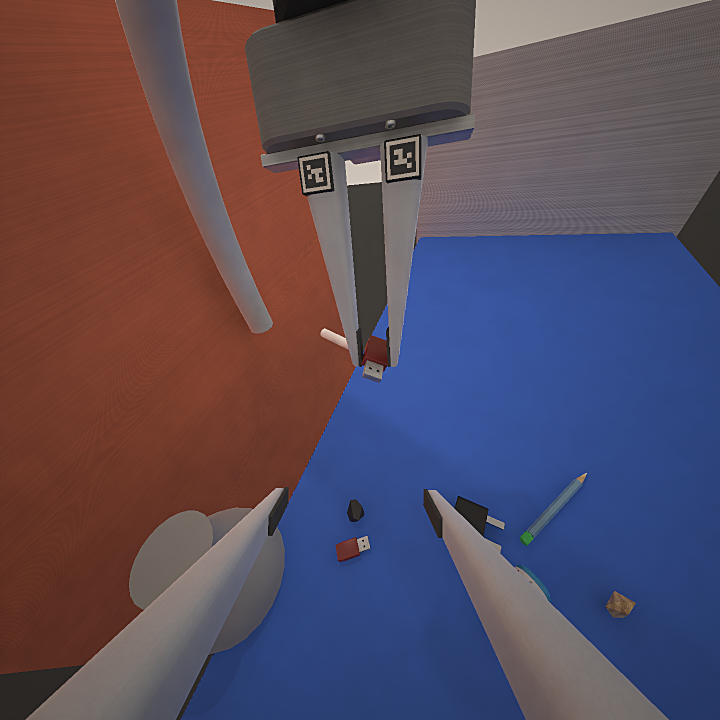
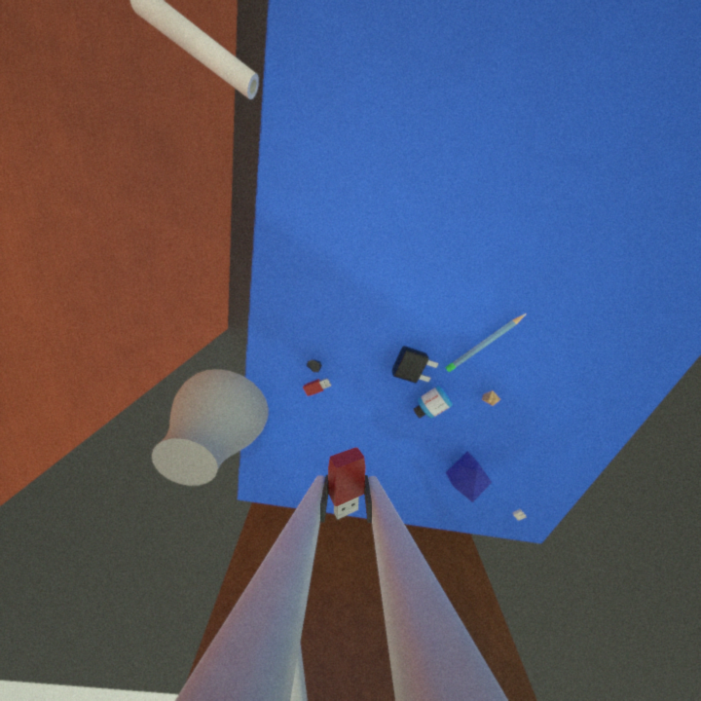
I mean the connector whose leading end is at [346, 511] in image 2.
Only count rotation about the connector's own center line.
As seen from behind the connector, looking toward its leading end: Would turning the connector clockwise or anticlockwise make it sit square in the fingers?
clockwise

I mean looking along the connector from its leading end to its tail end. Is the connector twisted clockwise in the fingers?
yes
